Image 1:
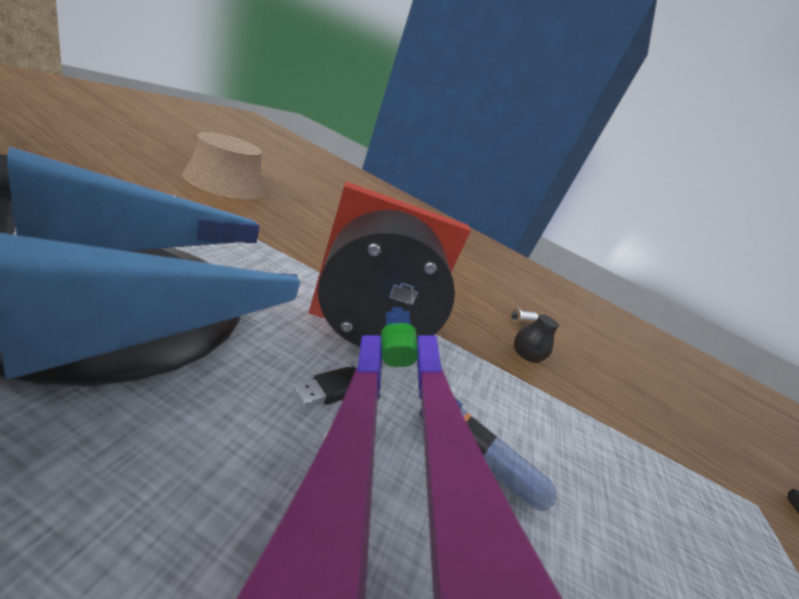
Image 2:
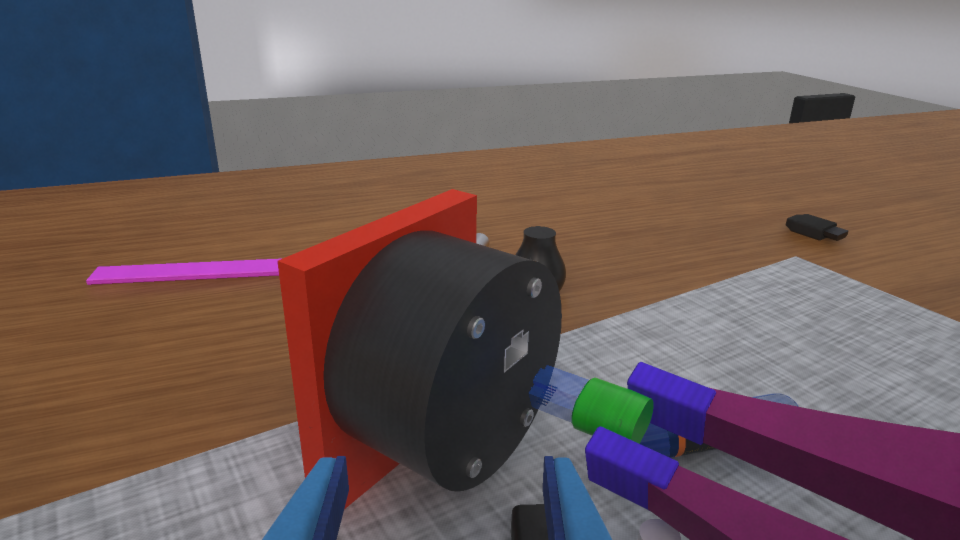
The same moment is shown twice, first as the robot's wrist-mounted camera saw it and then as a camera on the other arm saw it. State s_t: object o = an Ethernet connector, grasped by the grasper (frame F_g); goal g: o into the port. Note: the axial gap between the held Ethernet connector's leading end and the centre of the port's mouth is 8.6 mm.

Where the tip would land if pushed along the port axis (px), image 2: (515,375)
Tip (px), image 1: (397,316)
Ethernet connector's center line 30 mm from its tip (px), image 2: (632,420)
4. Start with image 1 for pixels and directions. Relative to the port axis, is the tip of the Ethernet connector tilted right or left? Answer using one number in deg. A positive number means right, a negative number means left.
-1.2
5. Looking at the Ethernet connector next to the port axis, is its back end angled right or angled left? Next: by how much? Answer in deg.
Right, 1.2°
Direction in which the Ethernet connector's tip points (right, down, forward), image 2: [-0.82, -0.23, 0.53]
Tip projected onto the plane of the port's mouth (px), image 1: (397,307)
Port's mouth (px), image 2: (516,351)
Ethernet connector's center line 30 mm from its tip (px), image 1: (399,352)
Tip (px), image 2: (538,385)
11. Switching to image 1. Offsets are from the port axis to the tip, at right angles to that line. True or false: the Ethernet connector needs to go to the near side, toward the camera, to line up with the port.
True
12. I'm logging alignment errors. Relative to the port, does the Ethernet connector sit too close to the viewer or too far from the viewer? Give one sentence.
It sits too far from the viewer.
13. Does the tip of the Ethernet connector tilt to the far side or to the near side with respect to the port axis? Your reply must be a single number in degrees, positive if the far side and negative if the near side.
1.3
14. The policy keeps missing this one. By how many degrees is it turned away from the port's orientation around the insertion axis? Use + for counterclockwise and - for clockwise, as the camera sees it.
20.0°
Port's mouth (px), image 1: (403,294)
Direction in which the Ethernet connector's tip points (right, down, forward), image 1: [-0.04, -0.49, 0.87]
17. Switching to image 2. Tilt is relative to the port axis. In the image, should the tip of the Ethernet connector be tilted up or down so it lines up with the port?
up
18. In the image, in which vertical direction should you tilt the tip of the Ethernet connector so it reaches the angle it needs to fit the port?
Up
